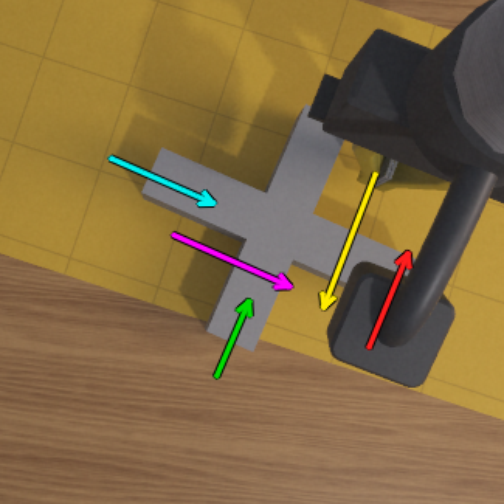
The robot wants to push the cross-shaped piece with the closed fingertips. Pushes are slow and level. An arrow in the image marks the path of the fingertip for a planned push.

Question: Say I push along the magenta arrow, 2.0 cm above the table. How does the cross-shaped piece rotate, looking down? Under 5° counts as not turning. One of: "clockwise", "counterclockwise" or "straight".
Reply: counterclockwise

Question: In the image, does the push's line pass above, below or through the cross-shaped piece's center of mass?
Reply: Below it

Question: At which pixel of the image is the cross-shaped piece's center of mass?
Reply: (276, 228)

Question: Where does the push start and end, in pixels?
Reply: From (173, 235) to (289, 286)
